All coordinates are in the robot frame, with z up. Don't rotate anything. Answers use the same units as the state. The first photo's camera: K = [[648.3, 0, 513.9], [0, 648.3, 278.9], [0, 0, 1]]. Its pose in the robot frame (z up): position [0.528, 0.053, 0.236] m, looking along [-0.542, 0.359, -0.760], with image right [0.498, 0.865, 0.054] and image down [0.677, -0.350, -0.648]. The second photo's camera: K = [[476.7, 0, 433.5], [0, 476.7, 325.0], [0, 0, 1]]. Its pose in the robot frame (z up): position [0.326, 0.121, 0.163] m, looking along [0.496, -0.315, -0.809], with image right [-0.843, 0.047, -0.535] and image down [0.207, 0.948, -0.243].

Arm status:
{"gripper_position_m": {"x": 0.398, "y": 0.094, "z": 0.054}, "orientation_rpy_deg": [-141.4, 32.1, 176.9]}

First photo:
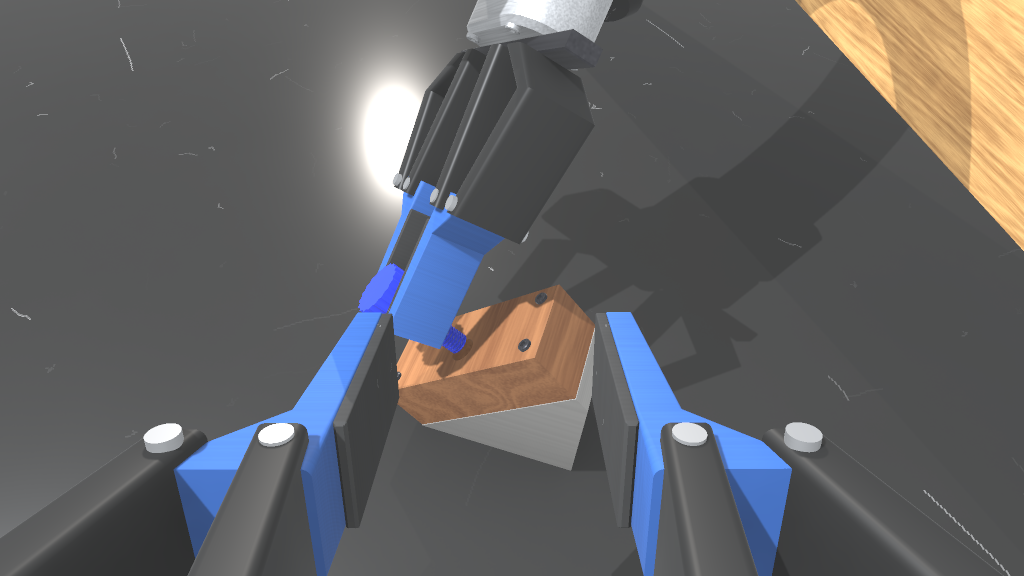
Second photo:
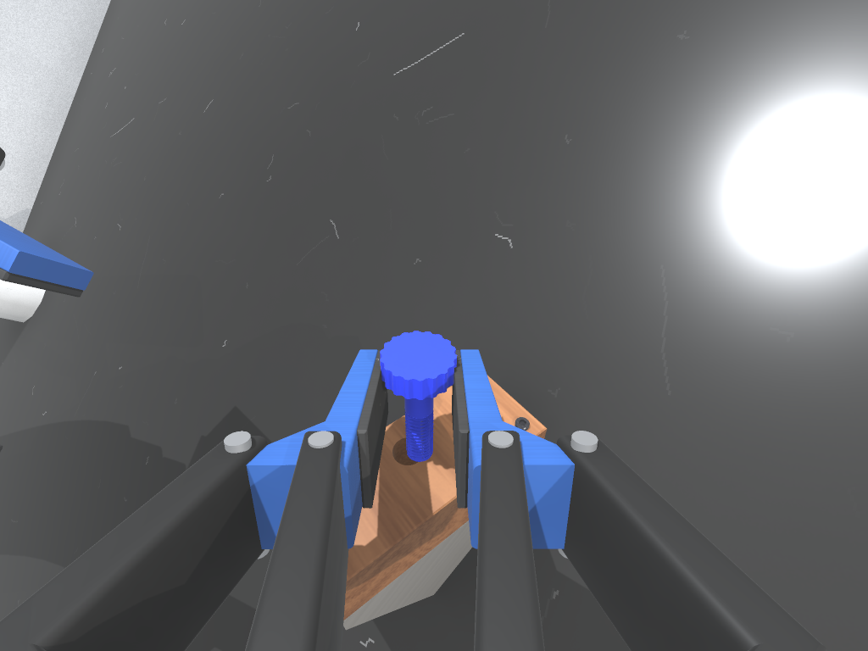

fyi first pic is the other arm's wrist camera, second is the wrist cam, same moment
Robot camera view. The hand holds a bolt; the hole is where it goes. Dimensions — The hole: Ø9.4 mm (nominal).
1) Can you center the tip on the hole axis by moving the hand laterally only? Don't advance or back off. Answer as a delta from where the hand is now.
{"x": 0.003, "y": -0.001, "z": 0.002}
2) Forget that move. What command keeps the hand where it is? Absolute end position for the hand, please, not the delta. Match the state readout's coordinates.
{"x": 0.398, "y": 0.094, "z": 0.054}
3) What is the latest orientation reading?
[-141.4, 32.1, 176.9]
